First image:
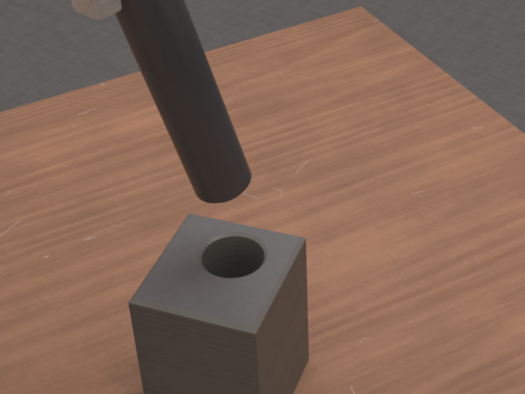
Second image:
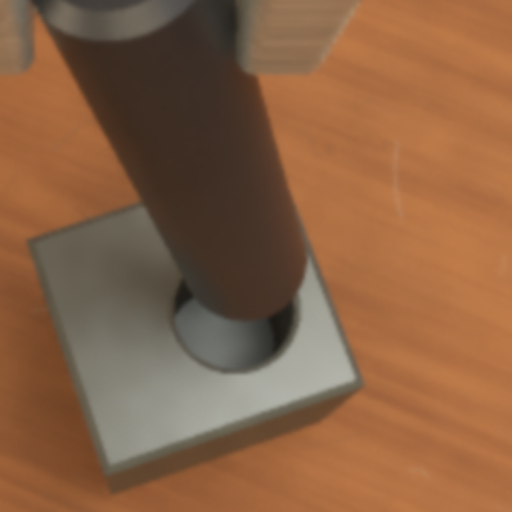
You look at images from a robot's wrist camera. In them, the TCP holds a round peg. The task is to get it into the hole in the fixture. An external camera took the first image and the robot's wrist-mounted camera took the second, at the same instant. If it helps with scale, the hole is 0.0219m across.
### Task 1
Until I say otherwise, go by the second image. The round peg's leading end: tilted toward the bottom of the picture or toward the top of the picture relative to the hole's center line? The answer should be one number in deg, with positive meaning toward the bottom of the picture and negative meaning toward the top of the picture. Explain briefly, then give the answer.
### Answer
Leading end at (247, 266)
50 mm back along its center line: (193, 134)
If it were straight, that would be at (279, 178)
The difference has a component of 47.0 px toward the top of the picture
At about 7.67 px/mm, that's 47.0 / 7.67 = 6.1 mm
Its upper end leans asin(6.1 / 50) = 7° that way, so its leading end points toward the bottom of the picture
Answer: 7

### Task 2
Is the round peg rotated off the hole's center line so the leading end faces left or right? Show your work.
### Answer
Leading end at (247, 266)
50 mm back along its center line: (193, 134)
If it were straight, that would be at (279, 178)
The difference has a component of 84.2 px left
At about 8.01 px/mm, that's 84.2 / 8.01 = 10.5 mm
Its upper end leans asin(10.5 / 50) = 12° that way, so its leading end points right
Answer: Right
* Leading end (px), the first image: (224, 186)
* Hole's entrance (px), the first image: (232, 254)
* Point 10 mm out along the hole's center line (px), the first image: (231, 232)
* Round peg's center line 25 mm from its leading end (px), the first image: (201, 129)
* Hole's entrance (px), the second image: (234, 308)
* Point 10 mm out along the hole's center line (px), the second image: (238, 297)
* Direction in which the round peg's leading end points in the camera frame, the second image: [0.21, 0.36, 0.91]
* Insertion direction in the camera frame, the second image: [0.00, 0.24, 0.97]
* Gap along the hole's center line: 29.2 mm
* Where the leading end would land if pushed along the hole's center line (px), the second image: (234, 301)
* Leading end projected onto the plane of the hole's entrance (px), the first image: (230, 253)
